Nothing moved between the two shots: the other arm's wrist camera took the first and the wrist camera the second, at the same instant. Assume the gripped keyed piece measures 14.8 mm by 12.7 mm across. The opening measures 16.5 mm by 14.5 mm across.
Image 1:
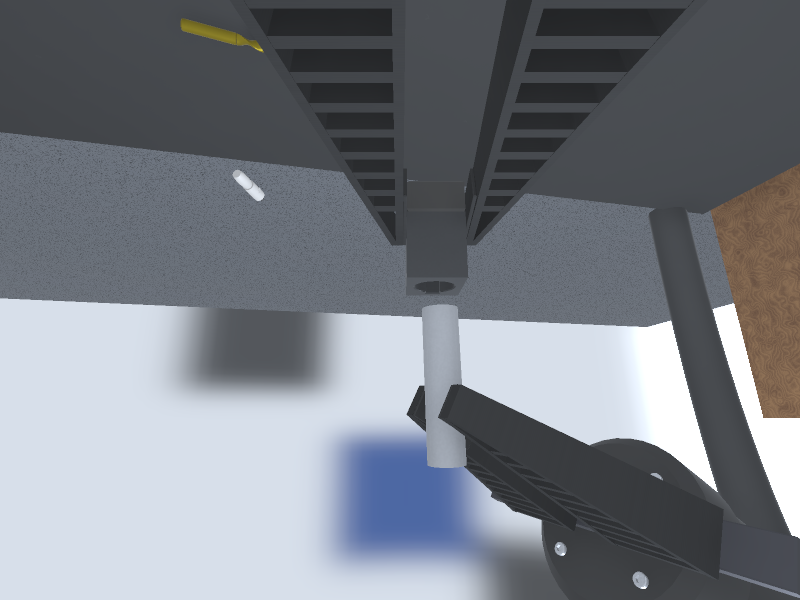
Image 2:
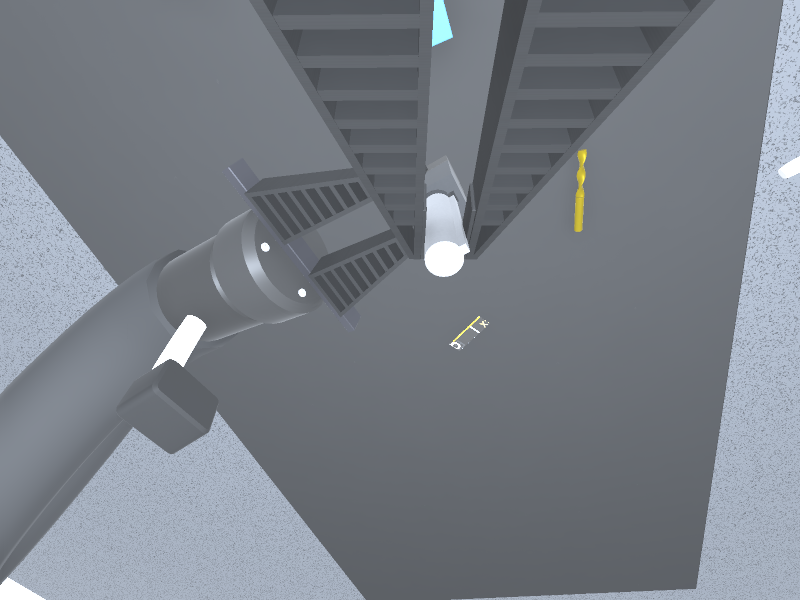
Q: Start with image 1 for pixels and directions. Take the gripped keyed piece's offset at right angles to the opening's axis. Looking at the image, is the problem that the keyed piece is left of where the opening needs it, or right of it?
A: It's right of it.

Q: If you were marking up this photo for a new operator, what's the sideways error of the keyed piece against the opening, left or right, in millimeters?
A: Right, 2 mm

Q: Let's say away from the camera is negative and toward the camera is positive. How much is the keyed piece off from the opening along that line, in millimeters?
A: -1 mm
